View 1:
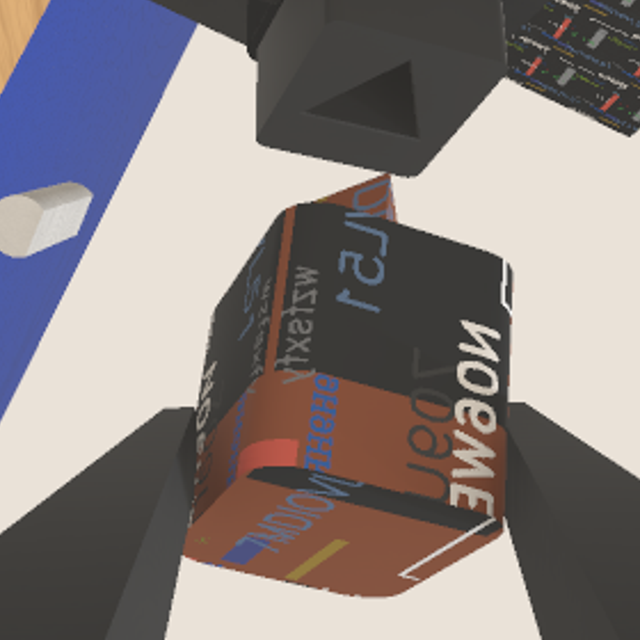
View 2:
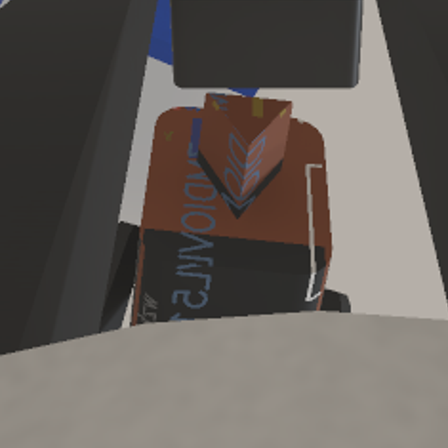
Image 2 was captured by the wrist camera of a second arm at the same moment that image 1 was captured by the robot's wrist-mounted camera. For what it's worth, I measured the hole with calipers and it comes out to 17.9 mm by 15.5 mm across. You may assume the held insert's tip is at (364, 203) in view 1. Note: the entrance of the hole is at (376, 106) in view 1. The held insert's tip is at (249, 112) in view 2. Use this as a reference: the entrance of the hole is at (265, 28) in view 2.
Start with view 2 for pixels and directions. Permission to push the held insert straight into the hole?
Not yet. Swing the held insert's back end 7.2 degrees right, pivoting on its tip. Move the held insert 2.4 mm right. Then push it straight in.
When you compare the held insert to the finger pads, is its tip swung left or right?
right
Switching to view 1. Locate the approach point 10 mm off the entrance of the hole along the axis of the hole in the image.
(379, 167)
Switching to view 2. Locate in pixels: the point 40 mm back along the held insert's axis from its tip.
(221, 290)
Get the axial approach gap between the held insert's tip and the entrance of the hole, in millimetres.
16.3 mm
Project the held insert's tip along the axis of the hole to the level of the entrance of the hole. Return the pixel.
(249, 28)
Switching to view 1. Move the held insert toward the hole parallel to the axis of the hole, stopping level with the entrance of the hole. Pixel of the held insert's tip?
(361, 102)
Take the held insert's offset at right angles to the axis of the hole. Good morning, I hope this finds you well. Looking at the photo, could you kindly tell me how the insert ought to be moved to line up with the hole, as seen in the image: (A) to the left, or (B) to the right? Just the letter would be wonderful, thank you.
B
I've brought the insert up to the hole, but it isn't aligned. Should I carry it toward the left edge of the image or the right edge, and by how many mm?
The right edge, 2.1 mm
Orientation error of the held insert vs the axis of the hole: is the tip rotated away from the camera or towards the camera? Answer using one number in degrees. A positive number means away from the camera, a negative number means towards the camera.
3.7
